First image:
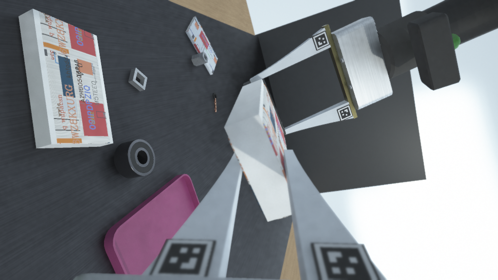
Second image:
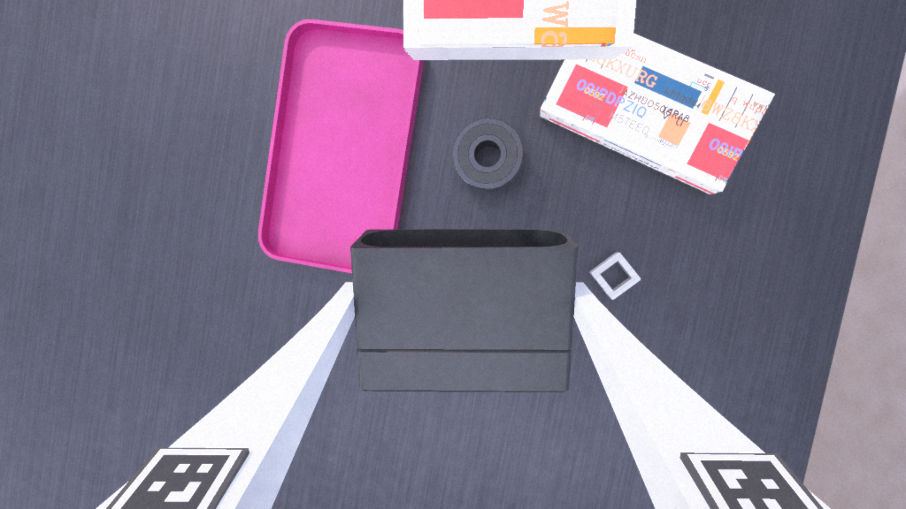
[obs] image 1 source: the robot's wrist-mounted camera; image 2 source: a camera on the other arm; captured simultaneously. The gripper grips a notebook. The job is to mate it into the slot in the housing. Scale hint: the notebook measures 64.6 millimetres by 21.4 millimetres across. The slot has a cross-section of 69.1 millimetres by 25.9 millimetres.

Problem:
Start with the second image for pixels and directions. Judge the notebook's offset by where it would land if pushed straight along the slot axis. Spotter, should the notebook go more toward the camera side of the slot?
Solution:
No
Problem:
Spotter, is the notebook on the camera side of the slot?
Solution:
Yes
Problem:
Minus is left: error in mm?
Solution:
15.0 mm
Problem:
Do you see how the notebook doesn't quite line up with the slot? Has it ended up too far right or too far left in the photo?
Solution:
It's ended up too far right.
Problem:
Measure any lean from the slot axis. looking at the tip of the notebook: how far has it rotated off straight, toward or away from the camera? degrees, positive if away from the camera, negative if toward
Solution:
-2°
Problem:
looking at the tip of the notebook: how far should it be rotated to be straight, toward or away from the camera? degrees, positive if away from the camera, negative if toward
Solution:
+2°
